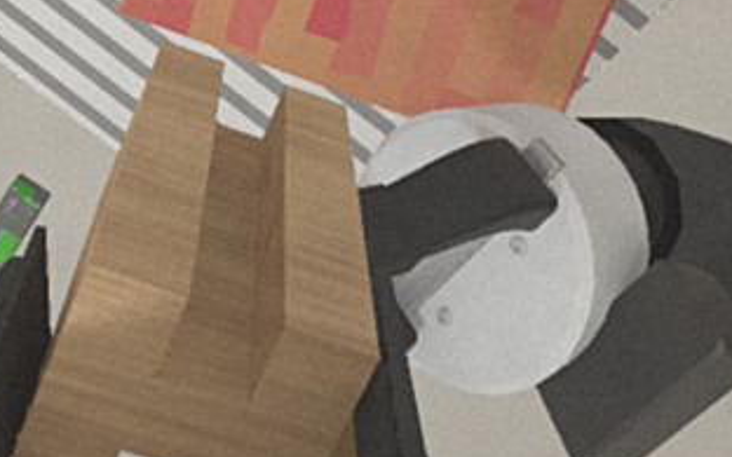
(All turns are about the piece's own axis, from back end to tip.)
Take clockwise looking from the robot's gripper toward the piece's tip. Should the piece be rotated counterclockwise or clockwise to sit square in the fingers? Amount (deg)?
Counterclockwise, 19.1°
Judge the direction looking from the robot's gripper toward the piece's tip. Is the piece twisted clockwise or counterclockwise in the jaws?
Clockwise
